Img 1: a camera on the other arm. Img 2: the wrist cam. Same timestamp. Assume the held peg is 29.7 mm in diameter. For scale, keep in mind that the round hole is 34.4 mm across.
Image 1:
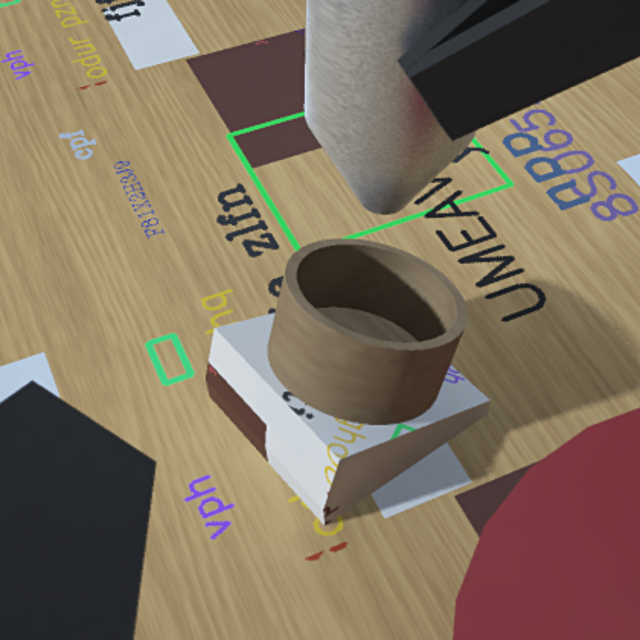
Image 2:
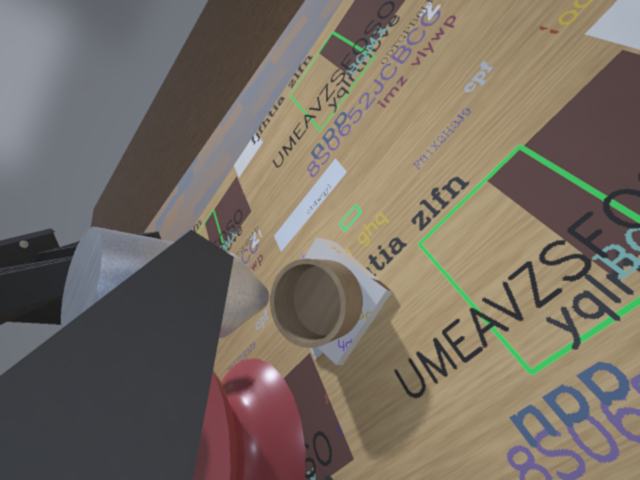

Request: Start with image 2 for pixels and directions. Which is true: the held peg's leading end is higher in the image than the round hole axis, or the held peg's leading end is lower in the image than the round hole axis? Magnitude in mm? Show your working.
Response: Tip at [261, 297], round hole at [305, 302]
Gap along the axis ≈ 22.8 mm
Pushed straight in, it lands at [293, 293]
Its miss has a component of 10.6 px toward the top of the picture
Scale that way ≈ 2.26 px/mm
Offset = 10.6 / 2.26 = 4.7 mm
Answer: Higher, 4.7 mm
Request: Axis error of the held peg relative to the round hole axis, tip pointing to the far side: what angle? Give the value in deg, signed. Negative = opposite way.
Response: -11
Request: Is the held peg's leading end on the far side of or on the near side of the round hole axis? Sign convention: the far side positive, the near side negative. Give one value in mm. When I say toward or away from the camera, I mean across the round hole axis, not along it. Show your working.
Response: Image 2: tip at [261, 297], round hole at [305, 302]
Image 1: tip at [382, 199], round hole at [378, 290]
Let g be the gap along the axis, d the offset away from image 2's camera, and s the offset downward in image 2
s ≈ -4.7 mm
In image 2 it looks 16.6 mm out along the axis: 0.52 g + 0.85 d + 0.03 s = 16.6
In image 1 it looks 16.3 mm out along the axis: 0.85 g - 0.52 d + 0.04 s = 16.3
Solving: g = 22.9 mm, d = 5.7 mm
Answer: 5.7
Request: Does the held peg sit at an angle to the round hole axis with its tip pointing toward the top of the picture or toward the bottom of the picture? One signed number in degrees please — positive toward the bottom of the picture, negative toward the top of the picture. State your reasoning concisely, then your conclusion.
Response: Tip at [261, 297]
50 mm back along its center line: [121, 286]
If it were straight, that would be at [139, 312]
The difference has a component of 29.8 px toward the top of the picture
At about 3.75 px/mm, that's 29.8 / 3.75 = 7.9 mm
Its rear end leans asin(7.9 / 50) = 9° that way, so its tip points toward the bottom of the picture
Answer: 9
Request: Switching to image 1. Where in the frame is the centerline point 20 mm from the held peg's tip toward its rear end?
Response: [392, 103]
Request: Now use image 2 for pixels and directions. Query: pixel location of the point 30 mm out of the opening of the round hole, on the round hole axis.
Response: [262, 310]
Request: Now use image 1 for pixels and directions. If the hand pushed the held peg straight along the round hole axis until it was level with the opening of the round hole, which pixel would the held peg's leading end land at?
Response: [353, 299]
